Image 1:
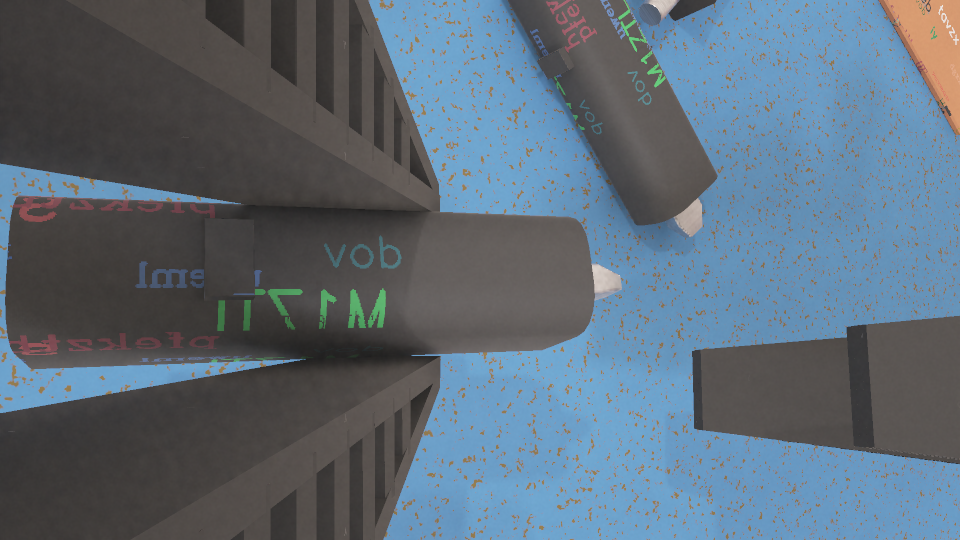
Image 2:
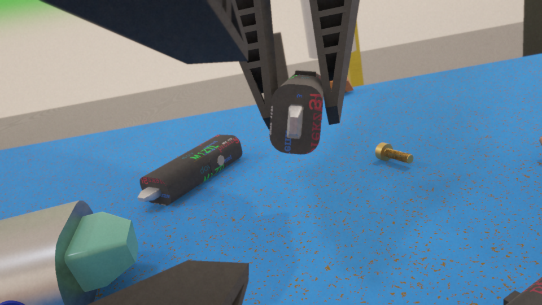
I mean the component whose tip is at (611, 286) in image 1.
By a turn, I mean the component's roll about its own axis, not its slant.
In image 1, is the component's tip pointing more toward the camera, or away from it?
away
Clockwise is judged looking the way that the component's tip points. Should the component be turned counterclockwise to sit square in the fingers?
no
